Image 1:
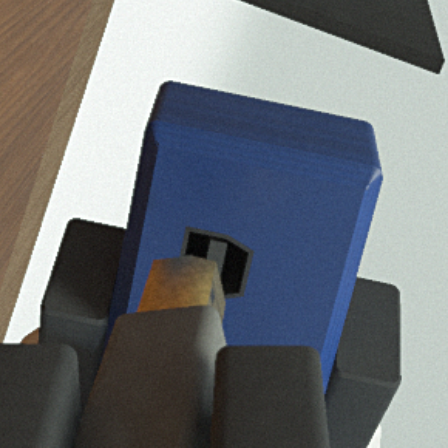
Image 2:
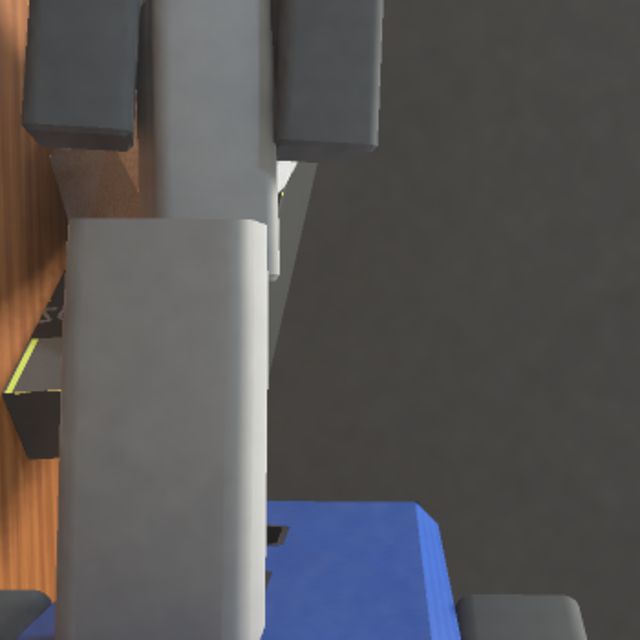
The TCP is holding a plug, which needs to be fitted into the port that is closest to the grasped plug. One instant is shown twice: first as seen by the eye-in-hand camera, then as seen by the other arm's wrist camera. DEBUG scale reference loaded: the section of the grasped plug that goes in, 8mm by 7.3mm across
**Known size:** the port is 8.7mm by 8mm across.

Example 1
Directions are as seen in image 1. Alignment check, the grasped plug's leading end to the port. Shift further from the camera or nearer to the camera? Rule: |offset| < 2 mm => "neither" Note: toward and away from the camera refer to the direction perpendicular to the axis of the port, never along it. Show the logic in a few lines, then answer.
Image 1: leading end at (190, 284), port at (213, 266)
Image 2: leading end at (212, 414), port at (234, 535)
Let g be the gap along the axis, d the offset away from image 1's camera, and s the offset to the right in image 1
s ≈ -2.4 mm
In image 1 it looks 2.5 mm out along the axis: 0.54 g + 0.84 d + 0.01 s = 2.5
In image 2 it looks 10.5 mm out along the axis: 0.98 g - 0.22 d - 0.02 s = 10.5
Solving: g = 9.9 mm, d = -3.4 mm
=> Further
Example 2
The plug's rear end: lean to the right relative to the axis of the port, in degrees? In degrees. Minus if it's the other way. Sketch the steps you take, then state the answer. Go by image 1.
Leading end at (190, 284)
20 mm back along its center line: (163, 399)
If it were straight, that would be at (170, 401)
The difference has a component of 8.0 px to the left
At about 10.18 px/mm, that's 8.0 / 10.18 = 0.8 mm
Its rear end leans asin(0.8 / 20) = 2° that way, so its leading end points to the right
=> -2
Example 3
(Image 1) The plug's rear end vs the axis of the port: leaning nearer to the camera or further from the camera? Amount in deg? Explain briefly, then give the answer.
Leading end at (190, 284)
20 mm back along its center line: (163, 399)
If it were straight, that would be at (170, 401)
The difference has a component of 0.5 px nearer to the camera
At about 8.48 px/mm, that's 0.5 / 8.48 = 0.1 mm
Its rear end leans asin(0.1 / 20) = 0° that way
=> 0°
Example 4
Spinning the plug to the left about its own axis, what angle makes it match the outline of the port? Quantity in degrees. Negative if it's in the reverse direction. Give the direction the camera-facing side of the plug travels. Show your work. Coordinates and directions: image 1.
Across its leading end, its midline runs from (161, 288) to (221, 281)
Matched to the port, that would run from (160, 277) to (221, 292)
So it's rolled about 23° to the left
=> -23
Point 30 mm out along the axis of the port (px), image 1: (191, 434)
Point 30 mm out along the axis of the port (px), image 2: (238, 193)
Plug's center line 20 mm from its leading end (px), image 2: (206, 196)
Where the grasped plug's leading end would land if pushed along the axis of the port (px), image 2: (210, 526)
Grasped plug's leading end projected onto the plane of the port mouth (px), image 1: (198, 240)
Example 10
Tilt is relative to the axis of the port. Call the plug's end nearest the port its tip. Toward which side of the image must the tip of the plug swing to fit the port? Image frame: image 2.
Left
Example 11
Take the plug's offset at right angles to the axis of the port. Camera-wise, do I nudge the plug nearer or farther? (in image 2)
nearer
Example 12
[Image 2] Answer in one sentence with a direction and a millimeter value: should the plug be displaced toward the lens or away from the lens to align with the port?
It should be displaced 3.6 mm toward the lens.
